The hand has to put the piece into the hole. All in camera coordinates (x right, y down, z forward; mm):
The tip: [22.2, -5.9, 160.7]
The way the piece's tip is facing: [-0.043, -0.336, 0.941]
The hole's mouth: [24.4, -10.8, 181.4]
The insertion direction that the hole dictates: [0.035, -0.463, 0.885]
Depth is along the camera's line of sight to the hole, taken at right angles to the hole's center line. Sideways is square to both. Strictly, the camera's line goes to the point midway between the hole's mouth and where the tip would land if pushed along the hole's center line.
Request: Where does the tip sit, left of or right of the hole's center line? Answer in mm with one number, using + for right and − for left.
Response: -0.1

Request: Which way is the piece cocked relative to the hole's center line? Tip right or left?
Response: Left

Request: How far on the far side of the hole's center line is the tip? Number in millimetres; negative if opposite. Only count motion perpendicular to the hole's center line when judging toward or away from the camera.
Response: -5.4

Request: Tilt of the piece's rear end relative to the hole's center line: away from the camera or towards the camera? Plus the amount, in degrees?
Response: 7° towards
